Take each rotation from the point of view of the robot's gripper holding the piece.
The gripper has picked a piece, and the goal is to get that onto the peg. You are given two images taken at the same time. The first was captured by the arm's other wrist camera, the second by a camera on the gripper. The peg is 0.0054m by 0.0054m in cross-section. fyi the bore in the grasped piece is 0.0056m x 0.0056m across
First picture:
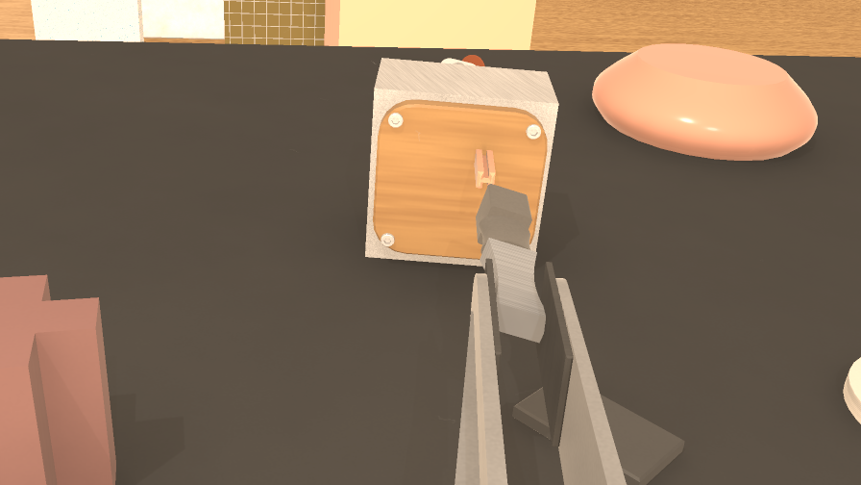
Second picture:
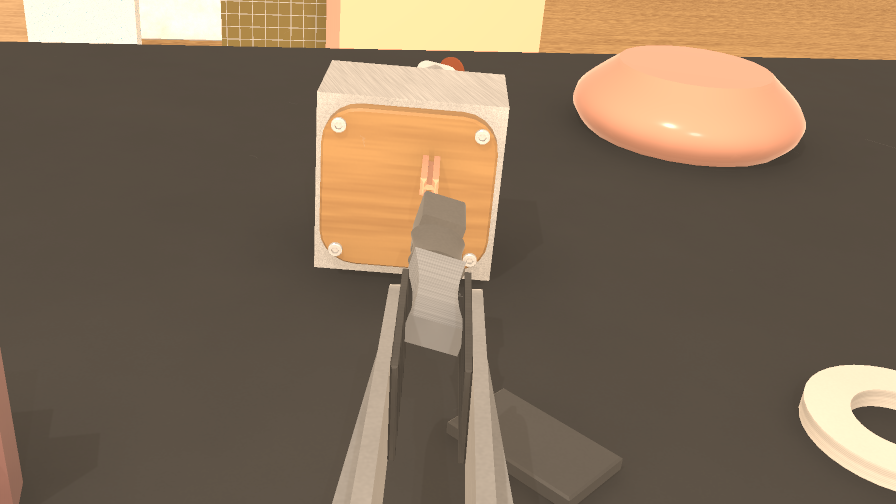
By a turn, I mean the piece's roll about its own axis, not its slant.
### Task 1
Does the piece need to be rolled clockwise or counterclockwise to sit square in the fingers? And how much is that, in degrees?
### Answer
Counterclockwise, 15°

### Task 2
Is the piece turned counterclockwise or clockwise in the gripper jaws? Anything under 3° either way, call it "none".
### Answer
Clockwise
